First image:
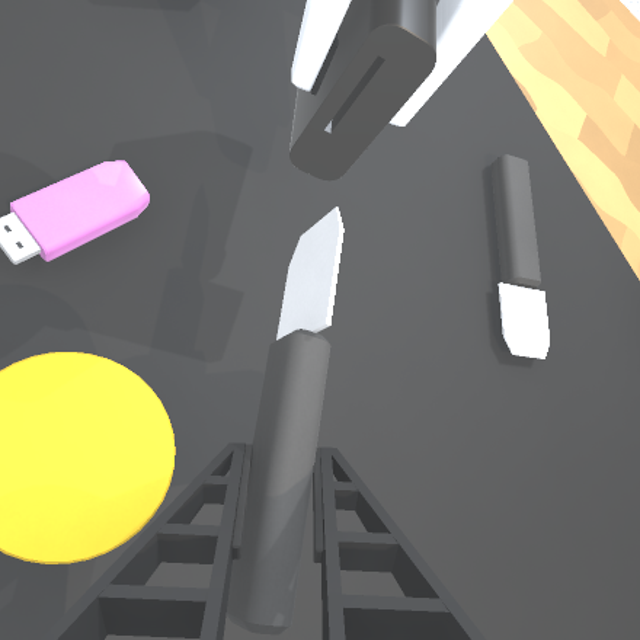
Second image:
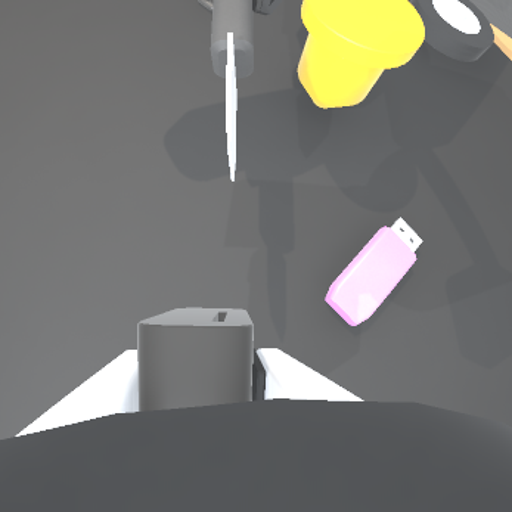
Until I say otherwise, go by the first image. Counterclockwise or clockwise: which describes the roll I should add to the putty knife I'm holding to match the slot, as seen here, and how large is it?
Counterclockwise, 2°.
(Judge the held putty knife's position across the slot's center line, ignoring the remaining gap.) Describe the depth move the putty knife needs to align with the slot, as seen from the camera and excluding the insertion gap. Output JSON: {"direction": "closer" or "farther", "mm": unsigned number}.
{"direction": "closer", "mm": 9}
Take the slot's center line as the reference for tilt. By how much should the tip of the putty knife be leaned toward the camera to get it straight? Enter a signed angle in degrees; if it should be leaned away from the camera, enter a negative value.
-7°
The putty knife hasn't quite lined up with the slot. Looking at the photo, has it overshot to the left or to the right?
It has overshot to the left.
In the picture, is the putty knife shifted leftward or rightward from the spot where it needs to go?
It's shifted leftward.
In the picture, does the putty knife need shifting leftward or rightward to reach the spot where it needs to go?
It needs shifting rightward.
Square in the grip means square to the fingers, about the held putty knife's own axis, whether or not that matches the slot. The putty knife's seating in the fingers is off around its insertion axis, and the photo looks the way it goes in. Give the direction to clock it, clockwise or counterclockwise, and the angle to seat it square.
counterclockwise, 27°
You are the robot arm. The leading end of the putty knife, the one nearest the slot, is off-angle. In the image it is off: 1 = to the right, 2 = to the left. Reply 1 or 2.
1
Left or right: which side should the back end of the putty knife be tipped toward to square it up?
Right
